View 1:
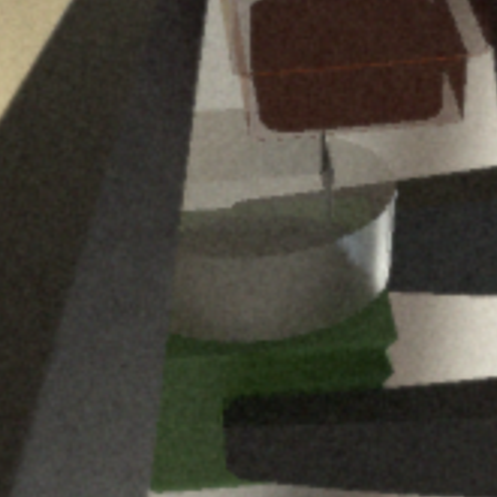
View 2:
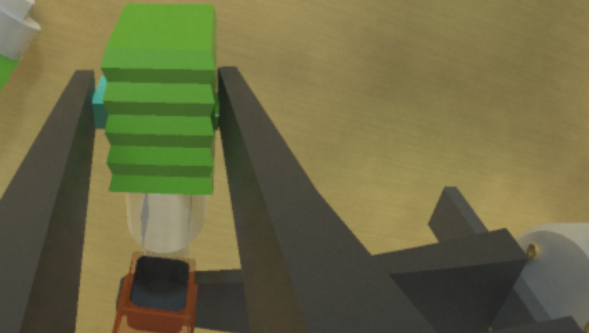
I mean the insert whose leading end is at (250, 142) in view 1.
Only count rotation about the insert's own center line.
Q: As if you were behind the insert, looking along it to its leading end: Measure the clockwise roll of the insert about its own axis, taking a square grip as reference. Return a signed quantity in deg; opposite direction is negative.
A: +6
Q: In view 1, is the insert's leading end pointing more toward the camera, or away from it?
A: toward
